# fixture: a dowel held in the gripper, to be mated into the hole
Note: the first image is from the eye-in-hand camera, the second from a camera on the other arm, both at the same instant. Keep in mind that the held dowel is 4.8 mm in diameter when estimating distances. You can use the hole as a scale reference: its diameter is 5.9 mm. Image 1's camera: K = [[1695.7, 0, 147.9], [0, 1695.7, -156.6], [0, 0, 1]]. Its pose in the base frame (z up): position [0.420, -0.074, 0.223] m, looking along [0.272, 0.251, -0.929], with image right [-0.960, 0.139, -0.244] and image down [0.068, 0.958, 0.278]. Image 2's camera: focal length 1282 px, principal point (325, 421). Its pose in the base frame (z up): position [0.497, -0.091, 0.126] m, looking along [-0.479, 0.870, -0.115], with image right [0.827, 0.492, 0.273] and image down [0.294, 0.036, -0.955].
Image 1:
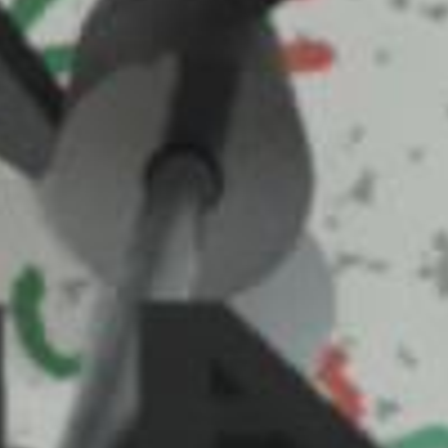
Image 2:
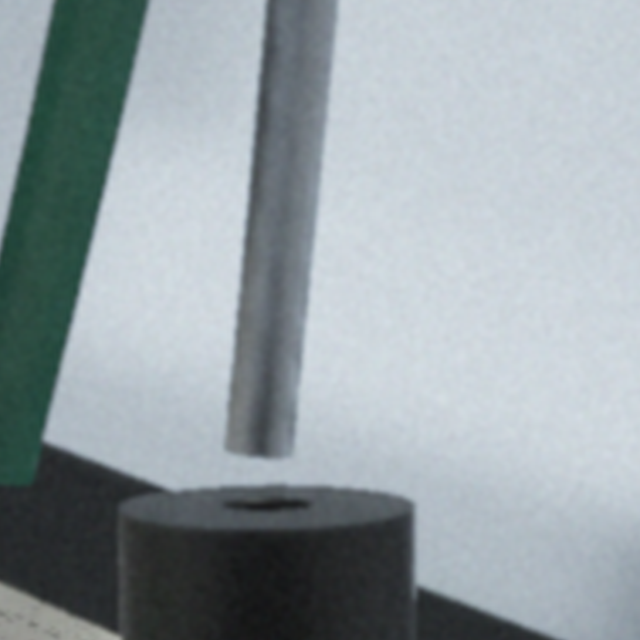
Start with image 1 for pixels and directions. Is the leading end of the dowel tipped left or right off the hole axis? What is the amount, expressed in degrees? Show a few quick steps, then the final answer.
Leading end at (183, 184)
30 mm back along its center line: (126, 373)
If it were straight, that would be at (190, 366)
The difference has a component of 64.1 px left
At about 17.71 px/mm, that's 64.1 / 17.71 = 3.6 mm
Its rear end leans asin(3.6 / 30) = 7° that way, so its leading end points right
=> right, 7°

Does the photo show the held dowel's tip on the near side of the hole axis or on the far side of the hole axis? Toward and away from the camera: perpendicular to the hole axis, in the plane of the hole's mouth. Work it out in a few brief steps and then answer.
Image 1: leading end at (183, 184), hole at (183, 181)
Image 2: leading end at (258, 452), hole at (268, 504)
Let g be the gap along the axis, d the offset away from image 1's camera, and s the offset to the right in image 1
s ≈ 0.0 mm
In image 1 it looks 0.3 mm out along the axis: 0.33 g + 0.94 d = 0.3
In image 2 it looks 3.5 mm out along the axis: 0.99 g + 0.12 d + 0.09 s = 3.5
Solving: g = 3.7 mm, d = -1.0 mm
=> near side
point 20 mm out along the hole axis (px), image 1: (187, 286)
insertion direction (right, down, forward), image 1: [0.01, -0.14, 0.99]
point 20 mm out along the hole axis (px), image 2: (265, 208)
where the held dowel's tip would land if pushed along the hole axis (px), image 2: (258, 506)
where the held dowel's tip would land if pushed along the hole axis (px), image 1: (182, 168)
